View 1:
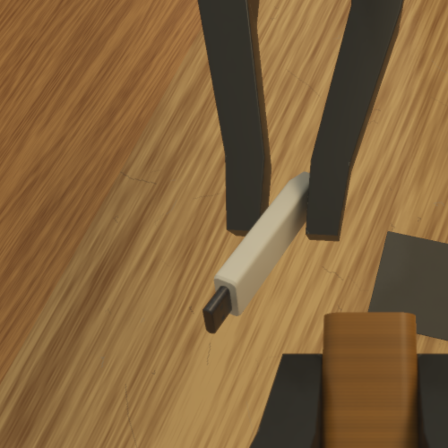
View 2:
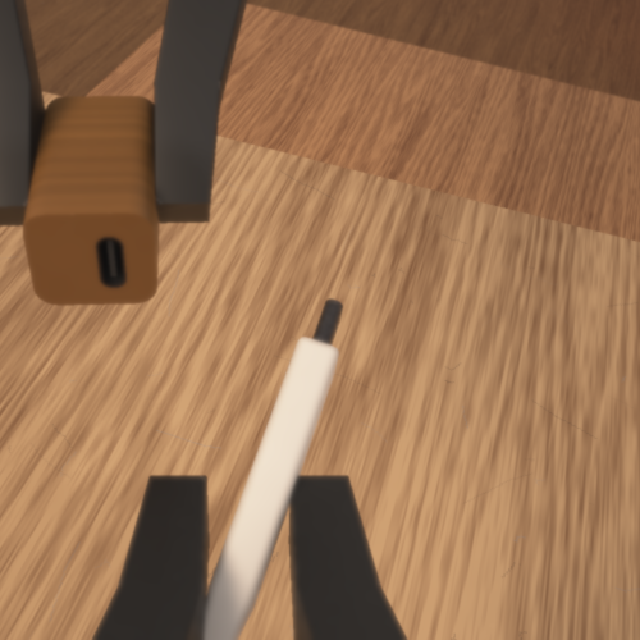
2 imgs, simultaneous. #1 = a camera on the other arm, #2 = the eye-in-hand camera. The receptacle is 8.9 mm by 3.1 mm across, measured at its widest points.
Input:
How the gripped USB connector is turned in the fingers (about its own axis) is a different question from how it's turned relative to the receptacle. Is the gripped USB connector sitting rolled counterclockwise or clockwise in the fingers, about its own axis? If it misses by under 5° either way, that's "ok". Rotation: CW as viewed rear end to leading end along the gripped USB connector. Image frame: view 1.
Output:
ok
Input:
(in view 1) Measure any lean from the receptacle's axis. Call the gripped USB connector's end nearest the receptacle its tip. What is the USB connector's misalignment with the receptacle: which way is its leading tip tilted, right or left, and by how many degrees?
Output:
Left, 25 degrees
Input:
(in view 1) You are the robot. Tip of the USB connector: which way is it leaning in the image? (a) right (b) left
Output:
b
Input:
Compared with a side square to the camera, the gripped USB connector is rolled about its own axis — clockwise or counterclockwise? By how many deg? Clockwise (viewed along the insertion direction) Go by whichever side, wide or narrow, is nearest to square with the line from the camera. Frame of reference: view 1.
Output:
Clockwise, 26°
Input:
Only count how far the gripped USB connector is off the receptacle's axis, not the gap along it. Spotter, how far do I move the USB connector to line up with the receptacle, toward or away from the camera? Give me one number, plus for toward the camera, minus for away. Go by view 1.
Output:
+12 mm
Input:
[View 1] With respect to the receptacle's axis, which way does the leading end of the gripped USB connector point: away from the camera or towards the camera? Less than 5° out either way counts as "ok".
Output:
Towards
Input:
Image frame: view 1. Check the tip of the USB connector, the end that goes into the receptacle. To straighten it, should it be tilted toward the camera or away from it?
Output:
Away from it
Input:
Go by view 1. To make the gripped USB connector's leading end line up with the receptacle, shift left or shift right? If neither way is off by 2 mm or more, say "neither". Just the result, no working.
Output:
Right
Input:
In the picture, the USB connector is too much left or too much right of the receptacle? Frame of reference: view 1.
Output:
Too much left
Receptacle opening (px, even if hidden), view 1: (356, 322)
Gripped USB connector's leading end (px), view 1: (208, 322)
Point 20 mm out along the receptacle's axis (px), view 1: (357, 225)
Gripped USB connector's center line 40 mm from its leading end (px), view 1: (297, 202)
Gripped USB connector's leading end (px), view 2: (333, 309)
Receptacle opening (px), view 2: (111, 262)
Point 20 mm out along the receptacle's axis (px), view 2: (102, 377)
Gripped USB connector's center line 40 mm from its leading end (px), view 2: (234, 590)
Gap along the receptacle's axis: 2 mm
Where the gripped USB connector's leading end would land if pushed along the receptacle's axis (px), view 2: (332, 300)
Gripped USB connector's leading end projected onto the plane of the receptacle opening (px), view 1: (207, 331)
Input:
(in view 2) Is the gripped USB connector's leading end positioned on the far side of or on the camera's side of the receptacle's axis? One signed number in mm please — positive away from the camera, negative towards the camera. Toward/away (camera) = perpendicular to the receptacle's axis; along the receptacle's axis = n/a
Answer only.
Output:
9
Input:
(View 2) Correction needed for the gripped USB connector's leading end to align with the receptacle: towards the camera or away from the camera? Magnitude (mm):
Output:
Towards, 9 mm
